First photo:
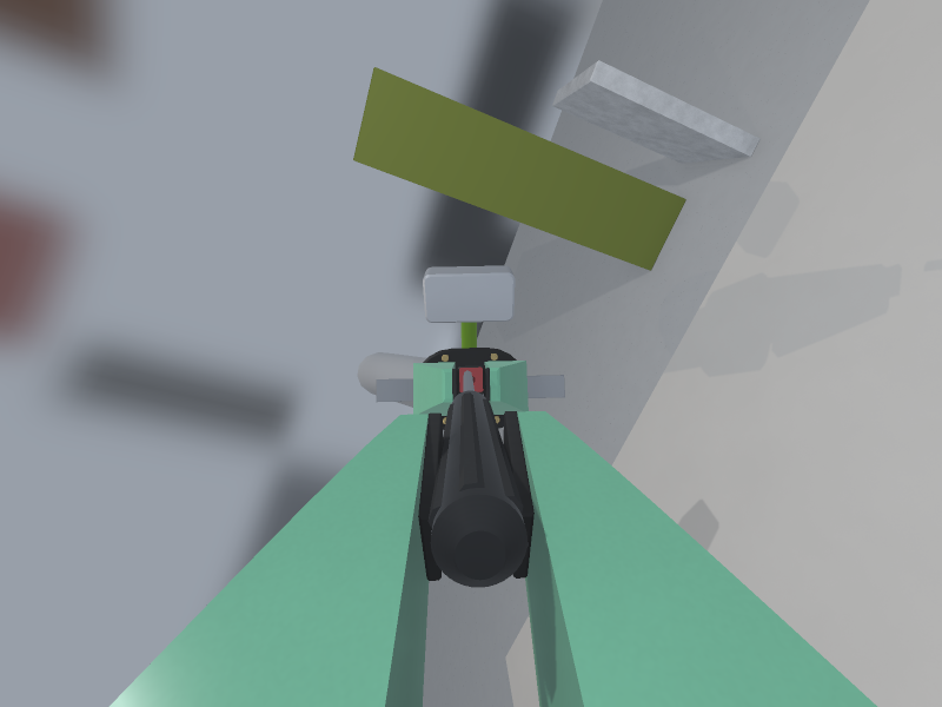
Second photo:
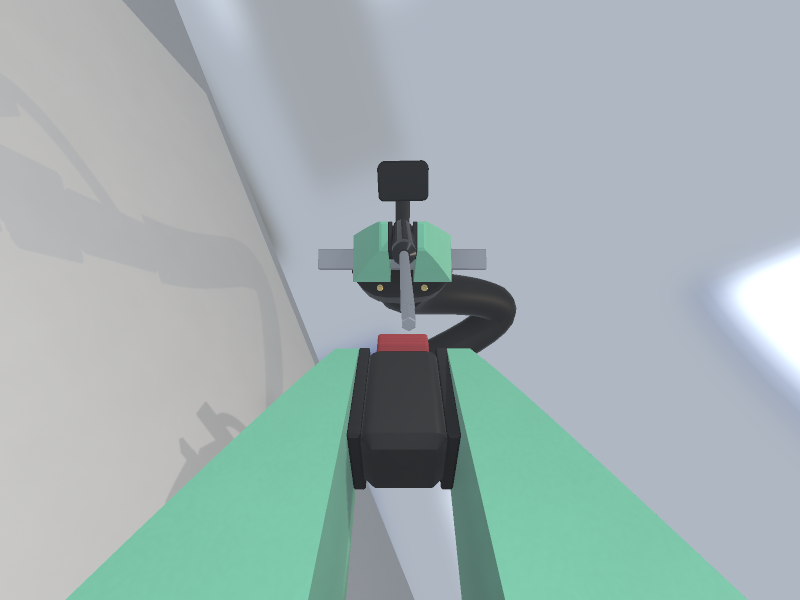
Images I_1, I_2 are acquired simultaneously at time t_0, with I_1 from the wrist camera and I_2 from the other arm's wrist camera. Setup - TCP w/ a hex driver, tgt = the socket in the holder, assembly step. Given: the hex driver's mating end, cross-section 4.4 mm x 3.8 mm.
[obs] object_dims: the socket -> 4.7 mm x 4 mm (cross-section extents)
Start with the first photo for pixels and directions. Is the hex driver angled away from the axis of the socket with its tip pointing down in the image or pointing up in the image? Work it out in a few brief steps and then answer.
Tip at x=467, y=374
50 mm back along its center line: x=468, y=392
If it were straight, that would be at x=467, y=365
The difference has a component of 26.4 px down in the image
At about 2.66 px/mm, that's 26.4 / 2.66 = 9.9 mm
Its tail end leans asin(9.9 / 50) = 11° that way, so its tip points up in the image
=> up

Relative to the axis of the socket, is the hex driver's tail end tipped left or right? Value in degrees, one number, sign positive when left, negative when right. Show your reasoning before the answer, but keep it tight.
Tip at x=467, y=374
50 mm back along its center line: x=468, y=392
If it were straight, that would be at x=467, y=365
The difference has a component of 1.4 px right
At about 2.65 px/mm, that's 1.4 / 2.65 = 0.5 mm
Its tail end leans asin(0.5 / 50) = 1° that way, so its tip points left
=> -1

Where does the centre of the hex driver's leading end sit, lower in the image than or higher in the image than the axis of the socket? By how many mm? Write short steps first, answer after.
Tip at x=467, y=374, socket at x=471, y=379
Gap along the axis ≈ 9.4 mm
Pushed straight in, it lands at x=467, y=375
Its miss has a component of 4.1 px up in the image
Scale that way ≈ 1.92 px/mm
Offset = 4.1 / 1.92 = 2.1 mm
=> 2.1 mm higher
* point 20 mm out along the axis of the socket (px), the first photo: x=471, y=377
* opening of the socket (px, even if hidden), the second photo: x=402, y=353
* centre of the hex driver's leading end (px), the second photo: x=408, y=324
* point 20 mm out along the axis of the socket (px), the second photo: x=402, y=309
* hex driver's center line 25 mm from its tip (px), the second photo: x=406, y=292
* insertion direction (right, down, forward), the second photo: [0.00, 0.54, -0.84]
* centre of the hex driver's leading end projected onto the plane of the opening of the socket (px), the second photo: x=409, y=347

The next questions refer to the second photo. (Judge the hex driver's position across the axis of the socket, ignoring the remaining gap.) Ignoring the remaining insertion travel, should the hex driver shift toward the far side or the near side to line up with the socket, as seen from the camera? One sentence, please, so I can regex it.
It should shift toward the far side.

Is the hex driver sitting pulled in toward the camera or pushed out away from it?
Pulled in toward the camera, 2.1 mm.
